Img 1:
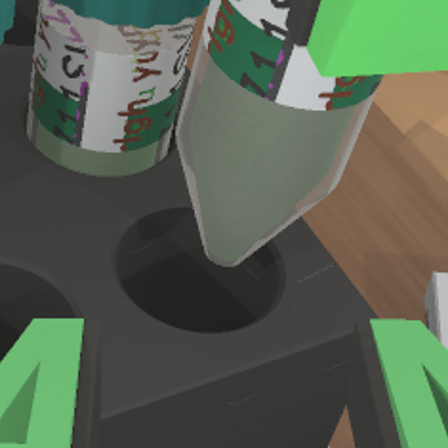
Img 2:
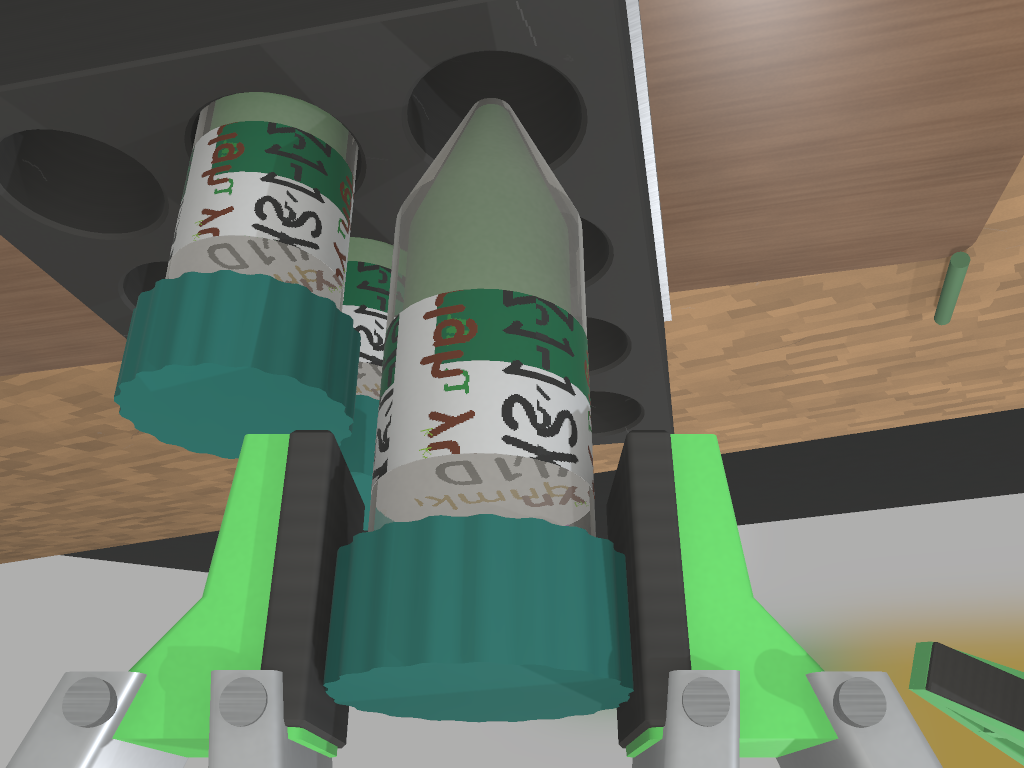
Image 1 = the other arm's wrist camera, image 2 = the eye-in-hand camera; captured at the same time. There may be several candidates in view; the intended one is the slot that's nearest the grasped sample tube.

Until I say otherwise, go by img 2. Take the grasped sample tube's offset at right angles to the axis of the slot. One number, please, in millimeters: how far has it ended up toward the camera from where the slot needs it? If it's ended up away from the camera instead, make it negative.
+4 mm
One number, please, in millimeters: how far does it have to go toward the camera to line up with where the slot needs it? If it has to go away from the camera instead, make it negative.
-4 mm
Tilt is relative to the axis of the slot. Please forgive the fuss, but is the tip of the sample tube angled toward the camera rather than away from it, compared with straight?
No
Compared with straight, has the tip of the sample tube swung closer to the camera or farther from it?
farther
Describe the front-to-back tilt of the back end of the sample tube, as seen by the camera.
Leaning toward the camera
